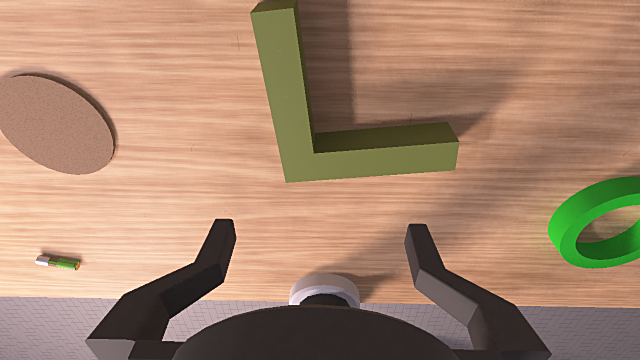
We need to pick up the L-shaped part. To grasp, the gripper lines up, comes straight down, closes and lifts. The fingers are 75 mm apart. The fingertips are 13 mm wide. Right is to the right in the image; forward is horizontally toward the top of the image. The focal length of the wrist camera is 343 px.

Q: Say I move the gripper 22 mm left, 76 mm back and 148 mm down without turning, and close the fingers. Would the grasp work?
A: No.

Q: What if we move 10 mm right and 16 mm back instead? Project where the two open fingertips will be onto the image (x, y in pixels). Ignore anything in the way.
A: [261, 254] and [422, 258]

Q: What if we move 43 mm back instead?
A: [247, 289] and [393, 293]
